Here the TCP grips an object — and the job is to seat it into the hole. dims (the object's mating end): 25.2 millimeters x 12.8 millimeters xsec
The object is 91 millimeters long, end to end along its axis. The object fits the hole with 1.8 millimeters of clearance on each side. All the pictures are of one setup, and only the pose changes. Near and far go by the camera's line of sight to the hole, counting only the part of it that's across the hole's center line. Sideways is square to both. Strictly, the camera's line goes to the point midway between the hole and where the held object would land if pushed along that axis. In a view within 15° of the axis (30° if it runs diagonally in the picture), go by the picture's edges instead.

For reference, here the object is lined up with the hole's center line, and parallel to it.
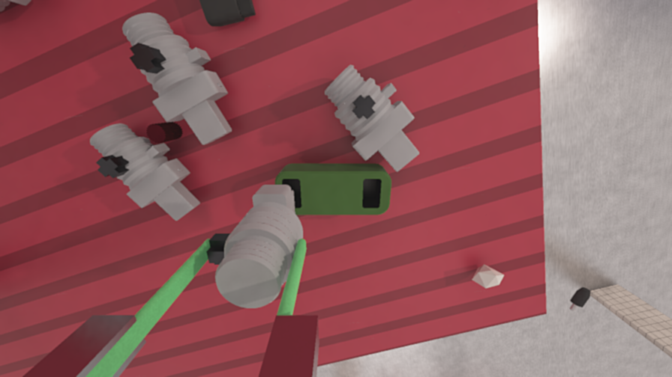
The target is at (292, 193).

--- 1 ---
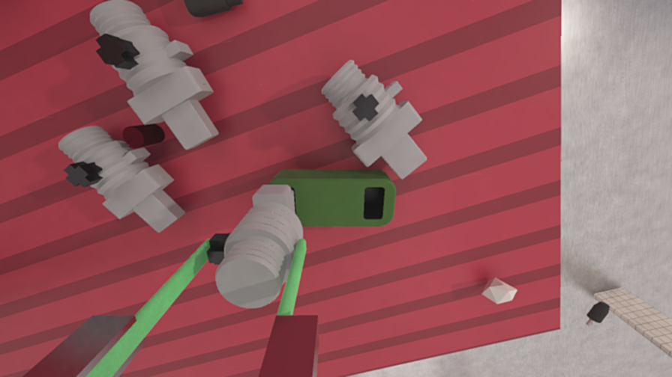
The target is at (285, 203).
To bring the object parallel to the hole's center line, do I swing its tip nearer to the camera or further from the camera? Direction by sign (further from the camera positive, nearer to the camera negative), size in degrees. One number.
0

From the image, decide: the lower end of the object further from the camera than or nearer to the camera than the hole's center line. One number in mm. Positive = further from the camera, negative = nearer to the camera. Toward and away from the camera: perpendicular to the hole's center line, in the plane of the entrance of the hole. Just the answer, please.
-1

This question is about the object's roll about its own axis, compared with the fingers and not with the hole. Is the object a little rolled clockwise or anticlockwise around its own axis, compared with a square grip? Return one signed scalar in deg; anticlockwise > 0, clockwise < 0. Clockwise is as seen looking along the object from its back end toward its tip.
0

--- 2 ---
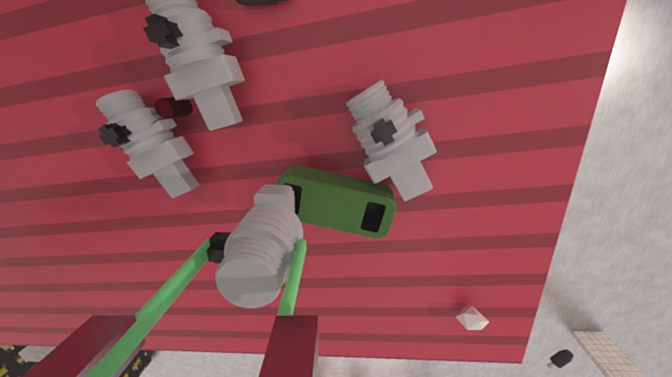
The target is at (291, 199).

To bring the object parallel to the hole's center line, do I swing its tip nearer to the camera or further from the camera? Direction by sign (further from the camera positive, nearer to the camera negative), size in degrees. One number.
-7

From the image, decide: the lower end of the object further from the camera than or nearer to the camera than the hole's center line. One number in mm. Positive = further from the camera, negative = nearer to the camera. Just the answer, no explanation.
-2

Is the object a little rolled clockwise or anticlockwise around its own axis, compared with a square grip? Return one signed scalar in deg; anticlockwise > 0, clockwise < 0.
-2

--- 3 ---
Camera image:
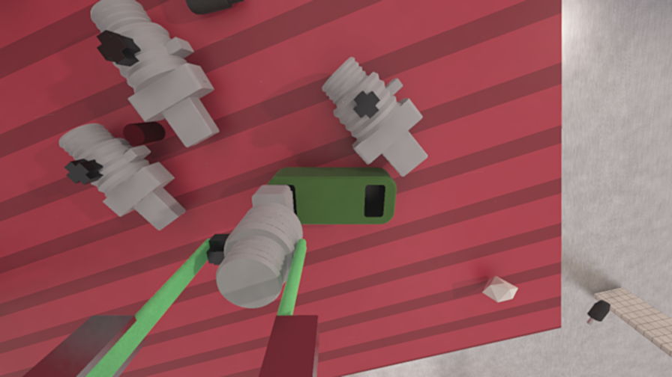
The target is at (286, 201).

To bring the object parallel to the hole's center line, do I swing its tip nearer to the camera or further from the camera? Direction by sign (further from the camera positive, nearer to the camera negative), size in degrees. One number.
-1

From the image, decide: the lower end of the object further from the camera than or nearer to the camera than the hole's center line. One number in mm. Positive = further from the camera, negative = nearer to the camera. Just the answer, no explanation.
2

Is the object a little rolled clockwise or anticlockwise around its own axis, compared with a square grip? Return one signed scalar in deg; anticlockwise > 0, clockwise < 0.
0

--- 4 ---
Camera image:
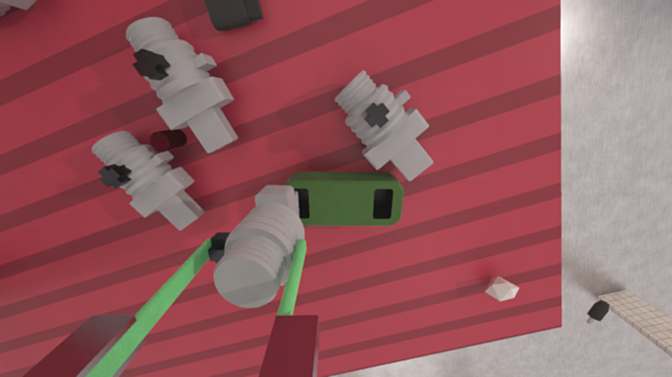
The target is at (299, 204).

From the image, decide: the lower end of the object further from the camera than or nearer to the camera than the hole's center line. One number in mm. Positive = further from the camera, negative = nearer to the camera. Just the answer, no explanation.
-2

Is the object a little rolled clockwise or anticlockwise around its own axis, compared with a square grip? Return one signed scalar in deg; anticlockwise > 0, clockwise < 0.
0

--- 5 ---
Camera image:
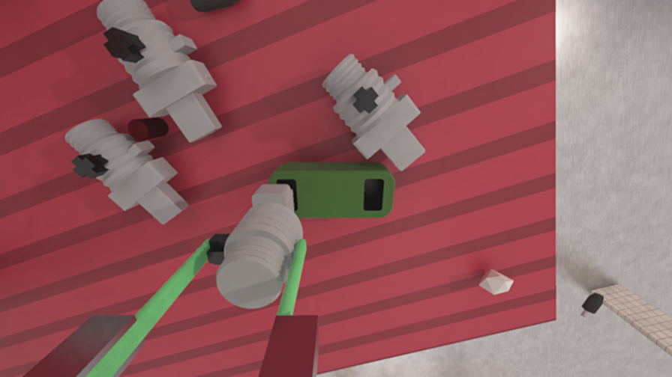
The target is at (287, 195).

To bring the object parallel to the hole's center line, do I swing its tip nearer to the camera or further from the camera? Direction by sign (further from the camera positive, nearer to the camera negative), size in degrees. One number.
0

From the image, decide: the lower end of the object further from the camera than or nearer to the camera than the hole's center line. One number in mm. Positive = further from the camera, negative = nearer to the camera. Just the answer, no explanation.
3

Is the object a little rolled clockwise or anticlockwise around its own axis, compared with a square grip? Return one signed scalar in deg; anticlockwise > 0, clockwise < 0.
0

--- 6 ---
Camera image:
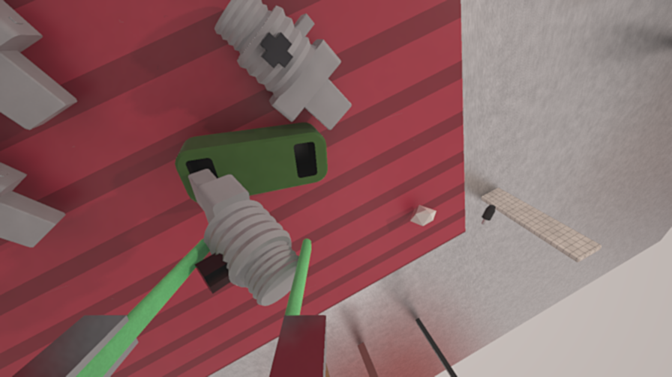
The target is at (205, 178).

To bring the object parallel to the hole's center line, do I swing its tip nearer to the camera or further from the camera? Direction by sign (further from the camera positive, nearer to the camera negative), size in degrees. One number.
3

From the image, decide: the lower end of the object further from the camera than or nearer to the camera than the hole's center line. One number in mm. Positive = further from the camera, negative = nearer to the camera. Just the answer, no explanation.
2

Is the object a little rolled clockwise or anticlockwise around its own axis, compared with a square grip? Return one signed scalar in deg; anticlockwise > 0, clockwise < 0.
-14

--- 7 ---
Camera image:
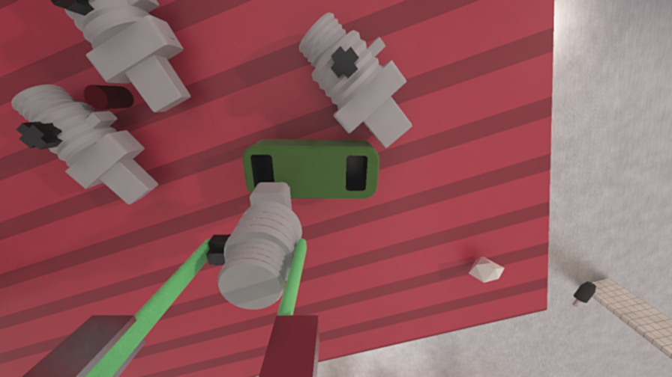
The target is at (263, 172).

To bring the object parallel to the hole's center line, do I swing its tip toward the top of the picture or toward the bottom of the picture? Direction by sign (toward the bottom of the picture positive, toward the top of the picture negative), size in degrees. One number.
3

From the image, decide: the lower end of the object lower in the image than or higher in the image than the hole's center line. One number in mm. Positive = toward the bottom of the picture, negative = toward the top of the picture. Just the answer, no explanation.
22

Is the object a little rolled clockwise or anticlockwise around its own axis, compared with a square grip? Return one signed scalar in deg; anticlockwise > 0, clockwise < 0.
0
